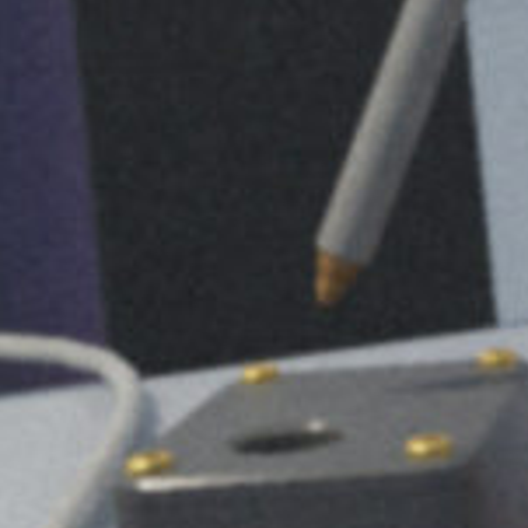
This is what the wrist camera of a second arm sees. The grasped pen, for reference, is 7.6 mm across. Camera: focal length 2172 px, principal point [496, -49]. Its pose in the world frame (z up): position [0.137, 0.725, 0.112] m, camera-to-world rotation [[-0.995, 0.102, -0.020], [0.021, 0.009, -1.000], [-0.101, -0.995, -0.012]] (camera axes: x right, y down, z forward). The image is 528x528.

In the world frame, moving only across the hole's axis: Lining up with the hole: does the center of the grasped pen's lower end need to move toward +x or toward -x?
+x
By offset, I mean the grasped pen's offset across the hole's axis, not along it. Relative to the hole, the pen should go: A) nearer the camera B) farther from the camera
A
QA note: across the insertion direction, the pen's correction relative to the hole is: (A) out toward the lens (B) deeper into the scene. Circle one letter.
A
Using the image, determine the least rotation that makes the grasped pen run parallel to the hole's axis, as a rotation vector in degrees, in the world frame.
[6, 26, 0]
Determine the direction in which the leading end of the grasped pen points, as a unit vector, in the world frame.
[0.44, -0.09, -0.89]
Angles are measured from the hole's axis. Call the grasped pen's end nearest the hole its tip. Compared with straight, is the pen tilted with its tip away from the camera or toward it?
It's tilted with its tip away from the camera.
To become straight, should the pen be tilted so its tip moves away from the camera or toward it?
It should be tilted so its tip moves toward the camera.
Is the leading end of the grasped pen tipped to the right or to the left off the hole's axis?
Left
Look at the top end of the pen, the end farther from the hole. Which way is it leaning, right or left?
Right
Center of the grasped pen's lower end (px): [319, 316]
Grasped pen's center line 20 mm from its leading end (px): [371, 179]
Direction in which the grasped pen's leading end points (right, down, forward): [-0.35, 0.93, 0.10]
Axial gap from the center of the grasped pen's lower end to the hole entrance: 0.0115 m
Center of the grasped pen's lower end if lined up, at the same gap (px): [280, 346]
